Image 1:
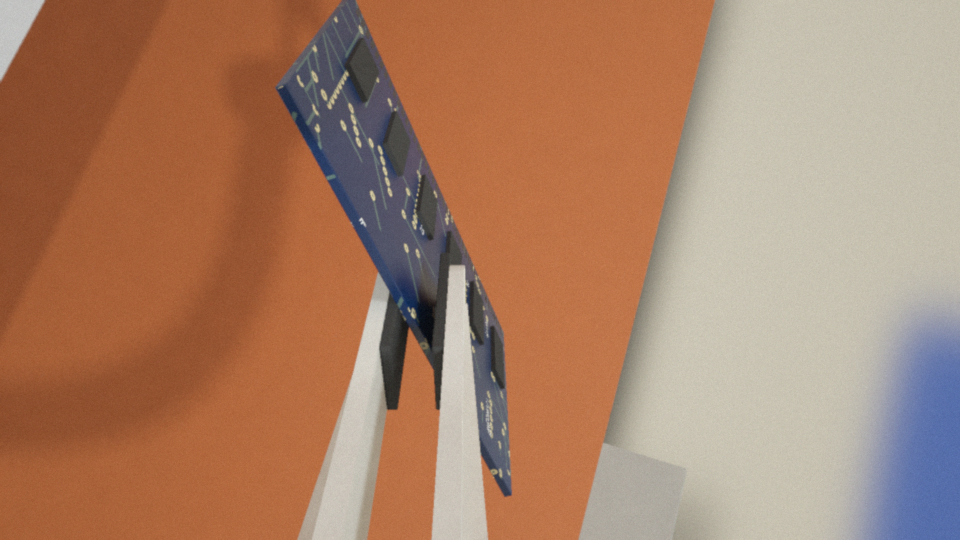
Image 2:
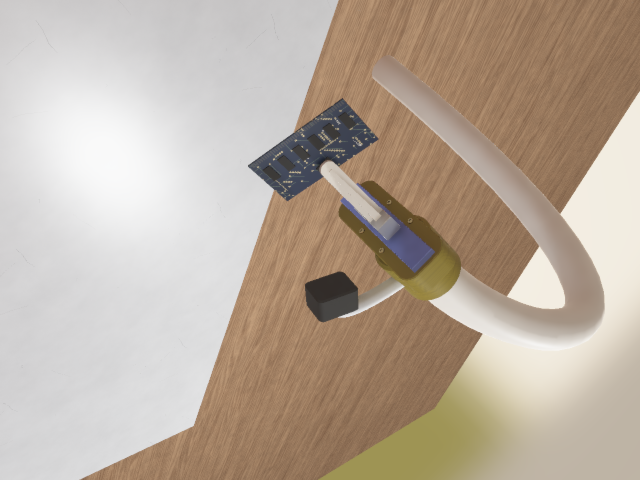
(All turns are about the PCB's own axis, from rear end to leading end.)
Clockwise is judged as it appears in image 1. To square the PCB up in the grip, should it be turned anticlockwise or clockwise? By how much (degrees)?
clockwise, 20 deg
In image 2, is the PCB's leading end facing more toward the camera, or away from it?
toward
